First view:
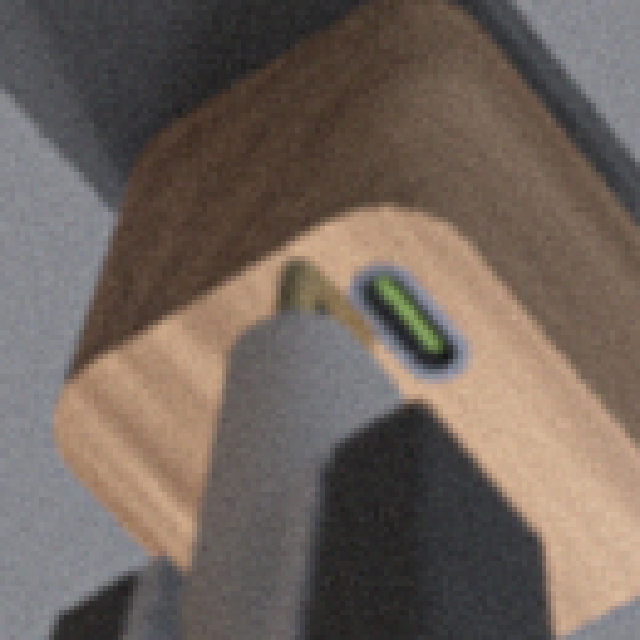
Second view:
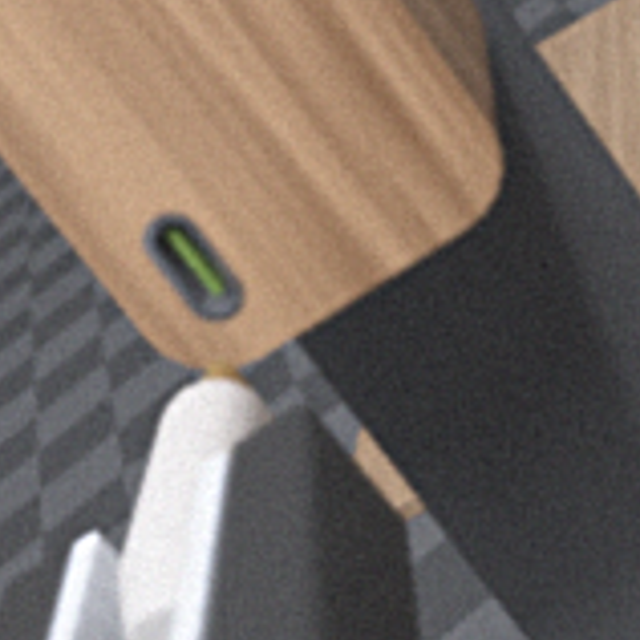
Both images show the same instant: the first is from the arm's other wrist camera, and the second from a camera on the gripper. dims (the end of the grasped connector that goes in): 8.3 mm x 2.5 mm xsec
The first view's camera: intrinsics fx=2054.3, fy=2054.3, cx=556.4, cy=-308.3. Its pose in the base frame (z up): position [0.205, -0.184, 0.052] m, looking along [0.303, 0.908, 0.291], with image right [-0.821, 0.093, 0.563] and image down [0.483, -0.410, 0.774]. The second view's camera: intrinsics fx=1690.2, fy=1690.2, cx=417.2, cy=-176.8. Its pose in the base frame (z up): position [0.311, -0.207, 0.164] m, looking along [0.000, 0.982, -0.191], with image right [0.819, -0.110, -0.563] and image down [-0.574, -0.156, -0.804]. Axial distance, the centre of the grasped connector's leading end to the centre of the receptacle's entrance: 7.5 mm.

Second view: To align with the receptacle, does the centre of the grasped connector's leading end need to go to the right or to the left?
left
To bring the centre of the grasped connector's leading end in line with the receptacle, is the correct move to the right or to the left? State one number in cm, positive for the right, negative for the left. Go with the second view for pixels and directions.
-0.60
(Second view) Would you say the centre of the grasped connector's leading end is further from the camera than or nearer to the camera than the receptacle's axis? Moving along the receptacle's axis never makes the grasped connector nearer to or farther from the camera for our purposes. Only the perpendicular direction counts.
further
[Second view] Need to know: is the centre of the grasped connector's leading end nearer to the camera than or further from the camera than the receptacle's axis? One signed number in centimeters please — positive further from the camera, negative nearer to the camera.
0.63
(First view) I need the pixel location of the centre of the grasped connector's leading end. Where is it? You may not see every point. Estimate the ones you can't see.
(327, 300)
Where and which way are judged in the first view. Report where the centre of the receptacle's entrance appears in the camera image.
(409, 323)
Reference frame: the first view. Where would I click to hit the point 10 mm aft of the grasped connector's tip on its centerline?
(313, 417)
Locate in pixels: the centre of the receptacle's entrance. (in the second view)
(194, 267)
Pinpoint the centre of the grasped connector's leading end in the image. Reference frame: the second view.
(243, 401)
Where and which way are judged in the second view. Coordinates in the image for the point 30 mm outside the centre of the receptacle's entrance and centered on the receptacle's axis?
(136, 496)
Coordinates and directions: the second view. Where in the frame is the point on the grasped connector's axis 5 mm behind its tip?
(236, 434)
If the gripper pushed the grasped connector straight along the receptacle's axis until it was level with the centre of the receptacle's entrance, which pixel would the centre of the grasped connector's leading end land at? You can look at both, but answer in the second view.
(252, 350)
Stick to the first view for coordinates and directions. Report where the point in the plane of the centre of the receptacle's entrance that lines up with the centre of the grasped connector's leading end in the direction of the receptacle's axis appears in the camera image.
(338, 230)
